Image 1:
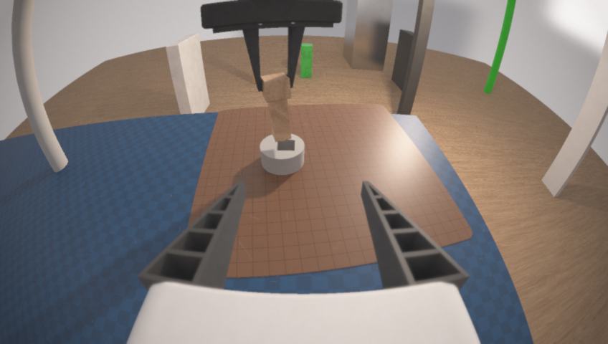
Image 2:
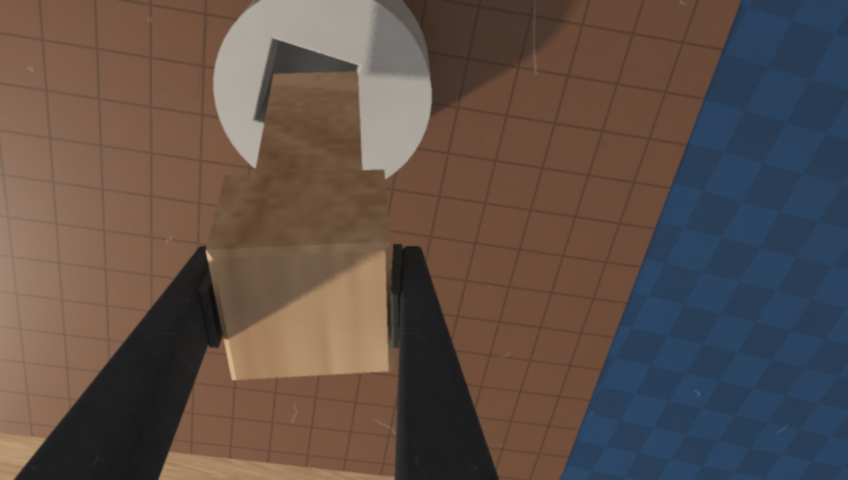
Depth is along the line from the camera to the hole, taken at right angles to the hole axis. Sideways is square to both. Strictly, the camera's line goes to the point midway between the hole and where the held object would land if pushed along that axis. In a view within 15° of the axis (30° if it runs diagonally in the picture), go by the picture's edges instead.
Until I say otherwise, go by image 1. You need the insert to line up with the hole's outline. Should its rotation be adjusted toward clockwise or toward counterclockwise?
It should be adjusted toward clockwise.

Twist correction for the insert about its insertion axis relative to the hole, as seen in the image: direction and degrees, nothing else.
clockwise 18.3°

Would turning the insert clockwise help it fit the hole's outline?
Yes.

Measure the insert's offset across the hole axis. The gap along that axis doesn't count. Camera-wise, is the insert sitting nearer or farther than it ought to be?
nearer

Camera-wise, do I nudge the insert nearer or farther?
farther

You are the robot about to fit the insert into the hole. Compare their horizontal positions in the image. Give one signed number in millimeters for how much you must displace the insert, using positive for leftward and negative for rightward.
-4.8 mm

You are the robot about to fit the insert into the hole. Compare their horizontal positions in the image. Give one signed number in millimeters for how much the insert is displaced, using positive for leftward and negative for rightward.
+4.8 mm

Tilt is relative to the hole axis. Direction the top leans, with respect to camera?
Away from the camera.

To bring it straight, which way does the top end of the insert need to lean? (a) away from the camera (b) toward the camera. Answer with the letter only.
b

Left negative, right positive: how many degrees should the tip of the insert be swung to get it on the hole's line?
-5.0°

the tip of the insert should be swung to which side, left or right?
left

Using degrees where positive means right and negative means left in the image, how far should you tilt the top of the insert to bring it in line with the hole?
5.0°
